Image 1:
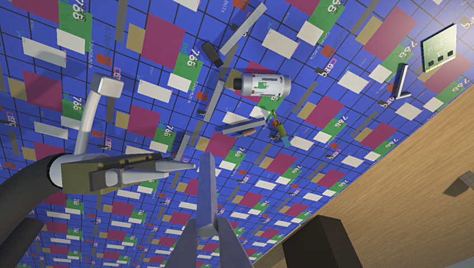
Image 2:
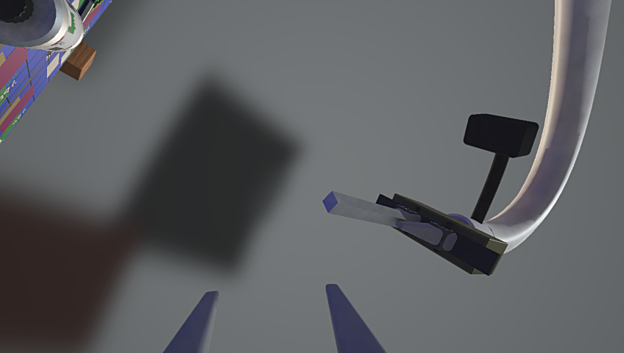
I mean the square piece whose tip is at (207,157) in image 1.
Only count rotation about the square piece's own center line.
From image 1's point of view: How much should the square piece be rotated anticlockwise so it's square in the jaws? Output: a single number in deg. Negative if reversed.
-26
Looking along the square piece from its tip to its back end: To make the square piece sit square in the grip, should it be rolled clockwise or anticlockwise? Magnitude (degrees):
anticlockwise, 26°
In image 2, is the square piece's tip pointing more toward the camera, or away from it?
toward
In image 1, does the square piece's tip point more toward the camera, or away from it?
away
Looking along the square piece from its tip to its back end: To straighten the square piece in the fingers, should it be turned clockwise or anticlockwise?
anticlockwise
